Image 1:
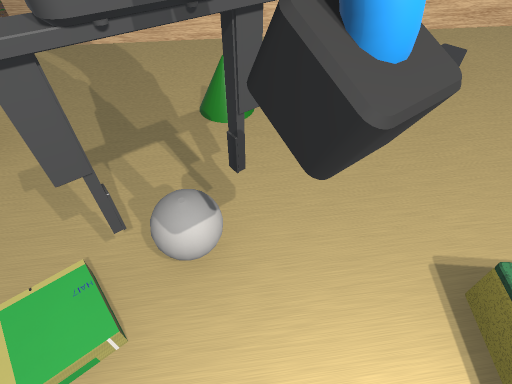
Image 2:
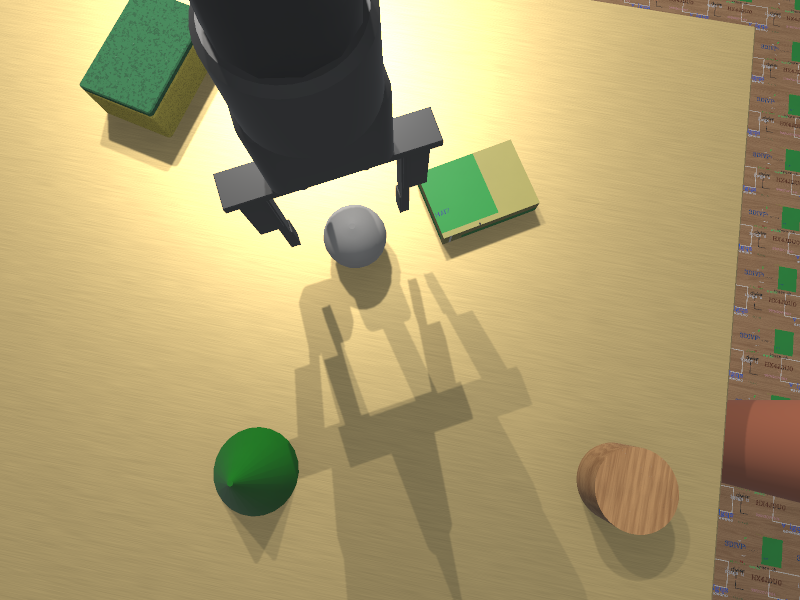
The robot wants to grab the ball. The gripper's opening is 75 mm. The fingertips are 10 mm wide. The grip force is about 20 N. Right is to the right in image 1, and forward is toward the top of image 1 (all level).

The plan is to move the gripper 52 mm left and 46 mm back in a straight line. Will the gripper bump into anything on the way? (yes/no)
no
